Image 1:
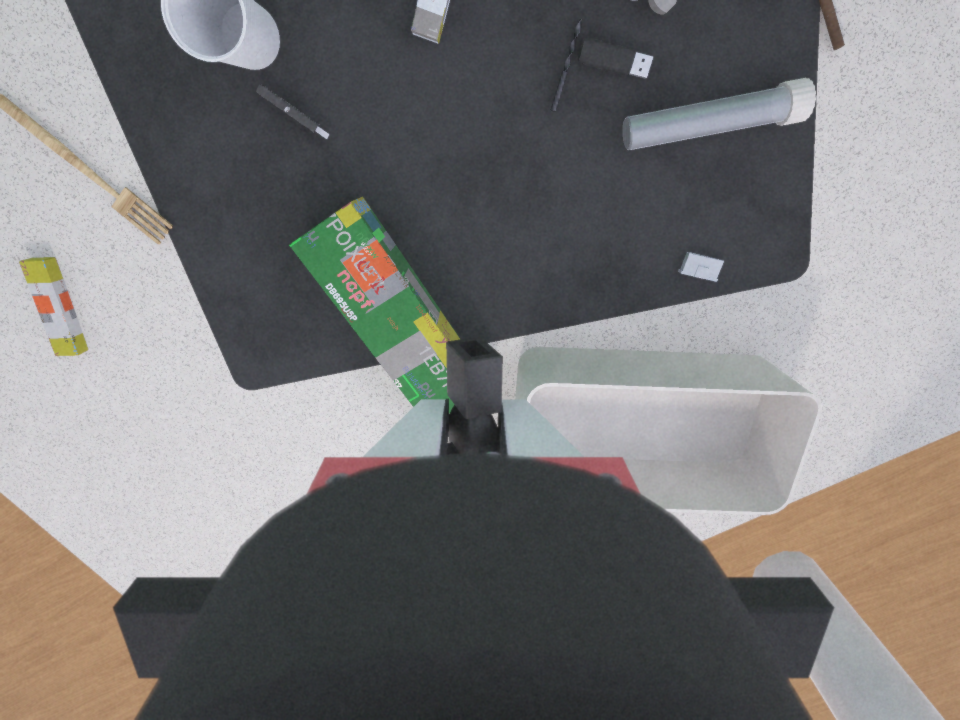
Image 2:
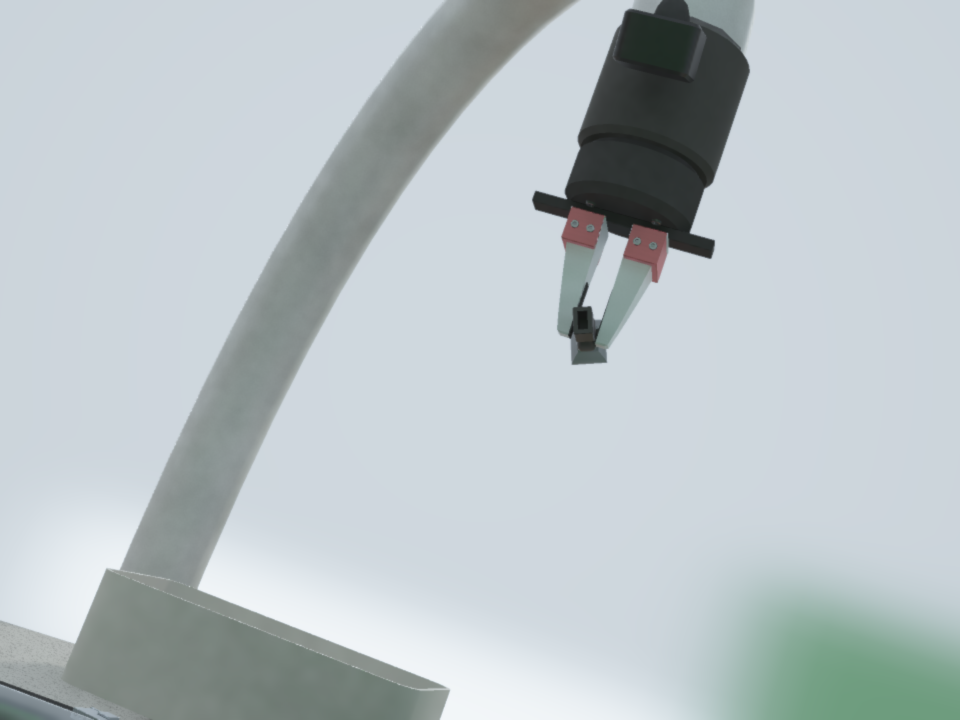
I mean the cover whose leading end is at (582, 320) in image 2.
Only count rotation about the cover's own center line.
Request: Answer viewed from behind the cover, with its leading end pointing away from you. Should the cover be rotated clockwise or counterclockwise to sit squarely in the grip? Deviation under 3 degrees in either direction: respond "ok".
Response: Counterclockwise
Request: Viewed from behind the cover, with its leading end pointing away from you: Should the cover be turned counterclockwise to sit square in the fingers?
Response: Yes
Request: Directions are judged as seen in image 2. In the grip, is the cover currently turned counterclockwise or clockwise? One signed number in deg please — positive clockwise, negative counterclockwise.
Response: -21
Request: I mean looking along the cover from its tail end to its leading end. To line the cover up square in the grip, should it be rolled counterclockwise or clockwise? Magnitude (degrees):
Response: 21 degrees counterclockwise
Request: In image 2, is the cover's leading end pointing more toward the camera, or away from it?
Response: Toward
